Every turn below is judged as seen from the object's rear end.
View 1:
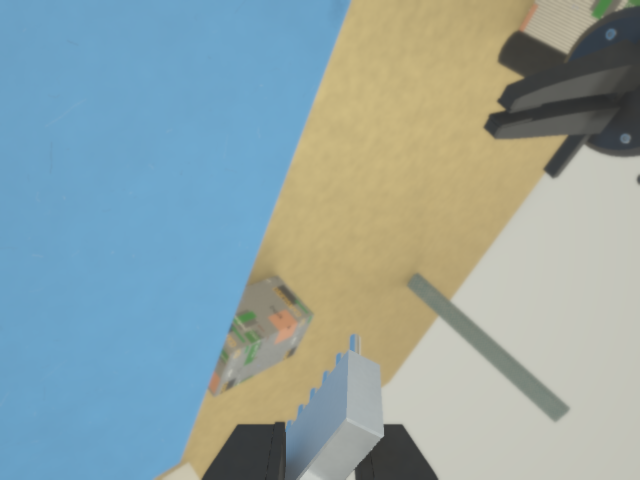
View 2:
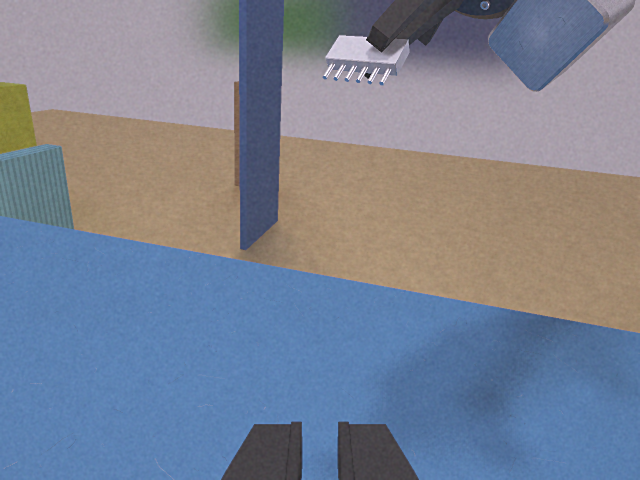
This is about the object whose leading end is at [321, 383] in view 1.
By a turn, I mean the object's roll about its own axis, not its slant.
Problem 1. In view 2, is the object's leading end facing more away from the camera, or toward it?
Toward
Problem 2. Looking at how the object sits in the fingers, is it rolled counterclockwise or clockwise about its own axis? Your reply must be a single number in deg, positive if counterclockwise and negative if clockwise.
-29
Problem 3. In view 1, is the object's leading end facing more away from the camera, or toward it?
Away
